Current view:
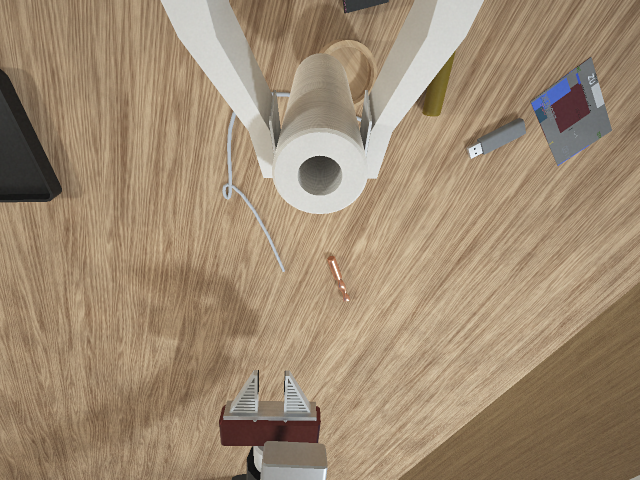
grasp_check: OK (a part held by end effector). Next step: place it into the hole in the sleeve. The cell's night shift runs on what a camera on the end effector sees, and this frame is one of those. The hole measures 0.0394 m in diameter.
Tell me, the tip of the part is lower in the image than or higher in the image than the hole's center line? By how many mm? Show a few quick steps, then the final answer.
Tip at (320, 83), hole at (346, 76)
Gap along the axis ≈ 25.4 mm
Pushed straight in, it lands at (317, 78)
Its miss has a component of 1.4 px down in the image
Scale that way ≈ 1.44 px/mm
Offset = 1.4 / 1.44 = 1.0 mm
Answer: 1.0 mm lower
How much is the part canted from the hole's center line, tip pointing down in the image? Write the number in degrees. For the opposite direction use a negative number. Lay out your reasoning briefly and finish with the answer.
Tip at (320, 83)
50 mm back along its center line: (320, 107)
If it were straight, that would be at (328, 97)
The difference has a component of 9.9 px down in the image
At about 1.84 px/mm, that's 9.9 / 1.84 = 5.4 mm
Its rear end leans asin(5.4 / 50) = 6° that way, so its tip points up in the image
Answer: -6
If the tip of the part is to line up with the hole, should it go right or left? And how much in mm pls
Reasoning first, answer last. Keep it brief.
Tip at (320, 83), hole at (346, 76)
Gap along the axis ≈ 25.4 mm
Pushed straight in, it lands at (317, 78)
Its miss has a component of 28.9 px left
Scale that way ≈ 1.28 px/mm
Offset = 28.9 / 1.28 = 22.6 mm
Answer: 22.6 mm right
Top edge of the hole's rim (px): (348, 47)
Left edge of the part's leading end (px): (294, 83)
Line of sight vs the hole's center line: 12 degrees
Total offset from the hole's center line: 22.6 mm
